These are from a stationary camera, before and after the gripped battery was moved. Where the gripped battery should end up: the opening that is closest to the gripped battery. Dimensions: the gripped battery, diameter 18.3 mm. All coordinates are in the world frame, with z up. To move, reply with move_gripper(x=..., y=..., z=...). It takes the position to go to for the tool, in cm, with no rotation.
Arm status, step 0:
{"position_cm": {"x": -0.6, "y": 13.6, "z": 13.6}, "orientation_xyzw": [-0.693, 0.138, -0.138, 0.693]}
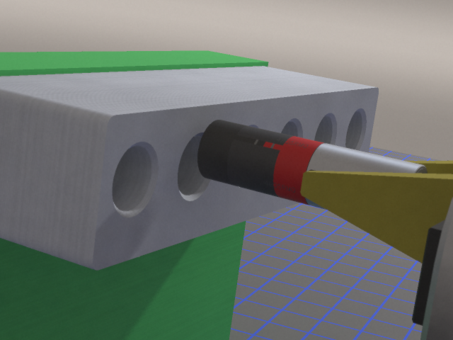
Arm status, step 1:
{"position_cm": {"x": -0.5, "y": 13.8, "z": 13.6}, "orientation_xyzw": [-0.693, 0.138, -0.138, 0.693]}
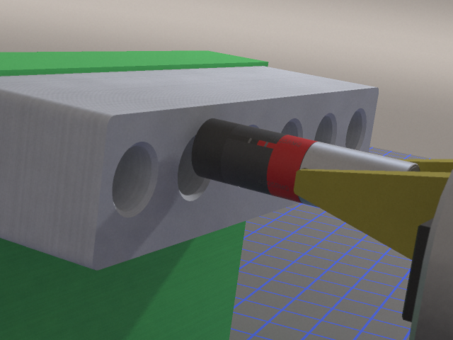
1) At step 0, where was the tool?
{"x": -0.6, "y": 13.6, "z": 13.6}
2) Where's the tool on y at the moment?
13.8
